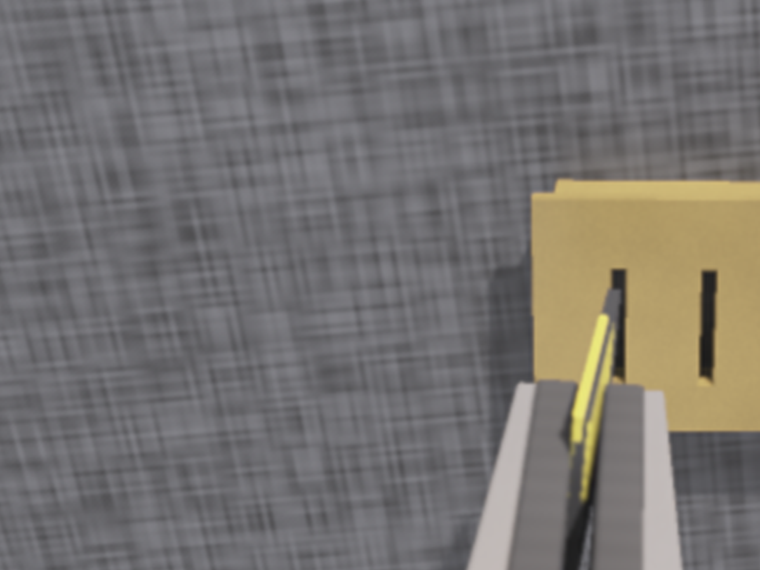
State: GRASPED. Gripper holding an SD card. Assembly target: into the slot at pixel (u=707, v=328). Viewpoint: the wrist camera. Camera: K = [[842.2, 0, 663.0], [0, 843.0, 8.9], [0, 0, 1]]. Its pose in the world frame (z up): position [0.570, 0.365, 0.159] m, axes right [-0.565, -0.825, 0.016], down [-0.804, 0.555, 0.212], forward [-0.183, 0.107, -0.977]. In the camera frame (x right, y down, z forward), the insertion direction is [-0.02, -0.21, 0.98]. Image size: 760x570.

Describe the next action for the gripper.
Swing the SD card's tail end 4° to the right and 3° away from the viewer, pivoting on its leading end. Twist it 4° anticlockwise, as seen from its tail end. Move the SD card 18 mm to the right and 11 mm away from the viewer. Then slide it straight in.
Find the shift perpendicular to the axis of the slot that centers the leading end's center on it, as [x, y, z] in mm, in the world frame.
[-19.1, -8.6, 0.0]
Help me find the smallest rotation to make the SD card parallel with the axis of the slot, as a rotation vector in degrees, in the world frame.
[2, -5, 0]
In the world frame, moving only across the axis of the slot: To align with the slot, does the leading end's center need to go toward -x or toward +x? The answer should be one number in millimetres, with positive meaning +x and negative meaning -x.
-19
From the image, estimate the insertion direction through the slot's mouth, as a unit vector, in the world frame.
[0.00, 0.00, -1.00]
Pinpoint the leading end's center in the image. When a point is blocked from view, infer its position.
(608,357)
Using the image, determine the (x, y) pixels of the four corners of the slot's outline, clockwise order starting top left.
(701,269), (717,269), (714,385), (698,385)
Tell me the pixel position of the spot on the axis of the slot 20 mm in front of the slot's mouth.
(715,397)
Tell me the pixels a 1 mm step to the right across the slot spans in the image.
5.2
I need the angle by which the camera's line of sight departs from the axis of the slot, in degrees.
33°
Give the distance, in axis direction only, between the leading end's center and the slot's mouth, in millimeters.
25 mm
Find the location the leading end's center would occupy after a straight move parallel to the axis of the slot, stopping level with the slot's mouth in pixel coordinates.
(614,278)
